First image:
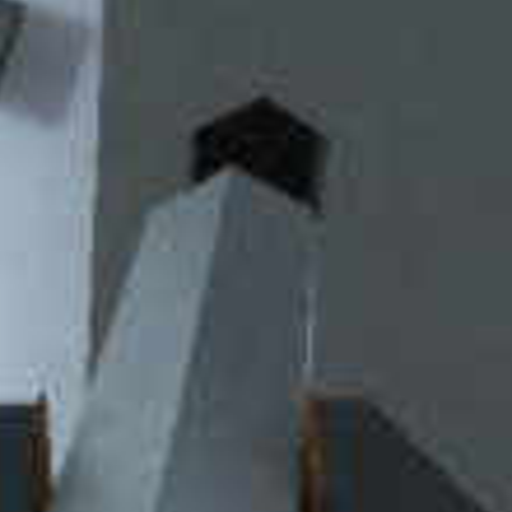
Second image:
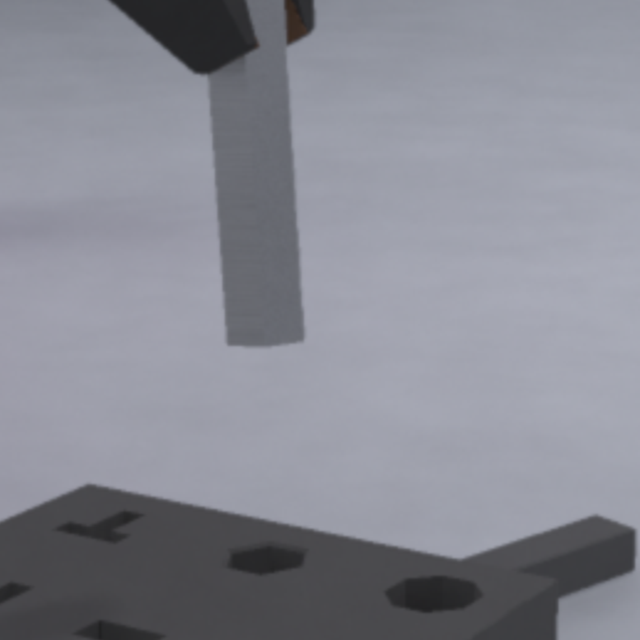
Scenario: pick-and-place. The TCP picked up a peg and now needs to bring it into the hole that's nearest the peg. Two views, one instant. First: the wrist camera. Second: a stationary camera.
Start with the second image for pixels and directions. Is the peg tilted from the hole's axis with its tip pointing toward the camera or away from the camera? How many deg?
5° toward
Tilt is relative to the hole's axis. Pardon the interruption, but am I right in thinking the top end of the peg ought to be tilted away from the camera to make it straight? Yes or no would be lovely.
No
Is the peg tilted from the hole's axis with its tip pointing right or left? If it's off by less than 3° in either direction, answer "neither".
neither
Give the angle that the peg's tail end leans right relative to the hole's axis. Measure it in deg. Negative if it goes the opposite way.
-2
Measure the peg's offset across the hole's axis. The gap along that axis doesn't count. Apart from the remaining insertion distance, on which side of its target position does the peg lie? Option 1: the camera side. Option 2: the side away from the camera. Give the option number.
2
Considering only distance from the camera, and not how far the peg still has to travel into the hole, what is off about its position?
It is too far from the camera
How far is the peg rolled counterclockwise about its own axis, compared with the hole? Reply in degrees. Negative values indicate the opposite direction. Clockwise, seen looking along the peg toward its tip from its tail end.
4
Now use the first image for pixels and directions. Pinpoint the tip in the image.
[233, 256]
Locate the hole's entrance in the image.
[259, 173]
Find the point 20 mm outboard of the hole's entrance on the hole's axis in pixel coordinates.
[261, 201]
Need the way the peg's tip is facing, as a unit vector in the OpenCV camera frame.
[0.10, -0.31, 0.95]
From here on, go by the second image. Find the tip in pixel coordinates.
[266, 339]
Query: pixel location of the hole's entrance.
[265, 557]
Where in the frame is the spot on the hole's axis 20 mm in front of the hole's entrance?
[262, 474]
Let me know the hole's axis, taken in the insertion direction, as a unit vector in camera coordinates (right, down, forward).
[-0.02, 0.96, 0.29]
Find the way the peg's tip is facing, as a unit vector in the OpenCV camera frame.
[0.02, 0.98, 0.21]
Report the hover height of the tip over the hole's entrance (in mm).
50.6
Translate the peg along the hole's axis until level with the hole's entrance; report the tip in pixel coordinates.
[273, 552]
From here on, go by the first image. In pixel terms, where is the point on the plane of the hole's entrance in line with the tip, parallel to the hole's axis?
[231, 175]
